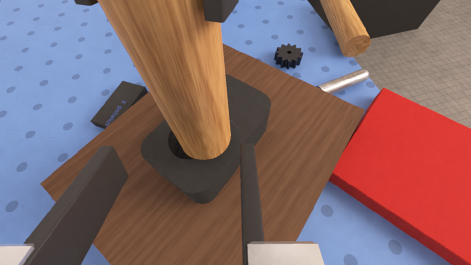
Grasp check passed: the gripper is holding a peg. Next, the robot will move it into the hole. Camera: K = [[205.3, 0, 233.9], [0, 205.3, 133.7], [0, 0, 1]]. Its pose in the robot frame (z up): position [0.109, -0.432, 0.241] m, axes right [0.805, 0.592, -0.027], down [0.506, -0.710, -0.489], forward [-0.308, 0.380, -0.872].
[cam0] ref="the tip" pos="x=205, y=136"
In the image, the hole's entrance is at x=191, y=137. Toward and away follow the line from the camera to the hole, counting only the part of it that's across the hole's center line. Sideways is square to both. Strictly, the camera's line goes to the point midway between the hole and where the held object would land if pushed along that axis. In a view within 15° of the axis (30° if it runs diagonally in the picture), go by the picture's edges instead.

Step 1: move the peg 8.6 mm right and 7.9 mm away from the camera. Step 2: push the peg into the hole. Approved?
No. That move goes the wrong way. Move the peg 8.6 mm left and 7.9 mm away from the camera. Then push it straight in.

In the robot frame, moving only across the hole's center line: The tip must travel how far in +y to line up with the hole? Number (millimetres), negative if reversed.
-3.3

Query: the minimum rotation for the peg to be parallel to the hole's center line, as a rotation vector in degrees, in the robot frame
[0, 0, 0]

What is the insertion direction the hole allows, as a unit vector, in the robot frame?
[0.00, 0.00, -1.00]

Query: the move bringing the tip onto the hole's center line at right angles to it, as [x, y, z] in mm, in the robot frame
[-11.2, -3.3, 0.0]
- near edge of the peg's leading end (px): x=214, y=157
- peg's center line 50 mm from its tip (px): x=187, y=77
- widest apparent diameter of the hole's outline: 48 px
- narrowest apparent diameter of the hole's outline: 40 px
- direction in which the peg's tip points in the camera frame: [0.03, 0.49, 0.87]
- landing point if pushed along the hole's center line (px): x=207, y=143
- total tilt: 0 degrees
